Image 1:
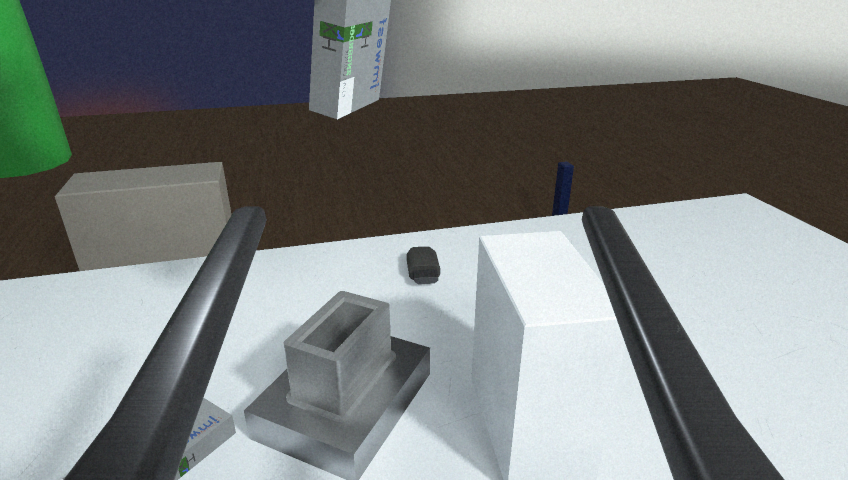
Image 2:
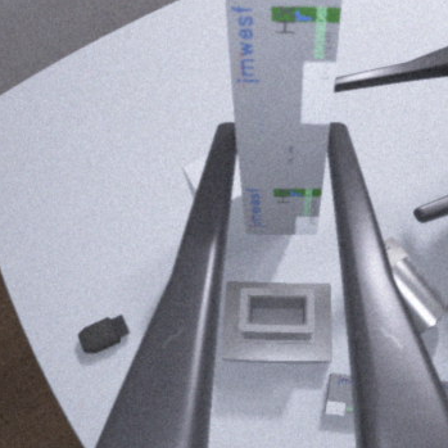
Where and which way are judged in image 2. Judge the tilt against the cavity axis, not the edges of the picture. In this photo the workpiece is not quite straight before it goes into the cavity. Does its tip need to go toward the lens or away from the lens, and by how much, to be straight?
Away from the lens, 10°
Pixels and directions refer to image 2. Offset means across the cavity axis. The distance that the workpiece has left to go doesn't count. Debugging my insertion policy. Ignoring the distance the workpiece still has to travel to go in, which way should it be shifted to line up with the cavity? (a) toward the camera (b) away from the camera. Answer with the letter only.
a
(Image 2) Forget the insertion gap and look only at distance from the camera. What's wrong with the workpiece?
Too far from the camera.
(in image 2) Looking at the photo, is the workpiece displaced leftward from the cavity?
No
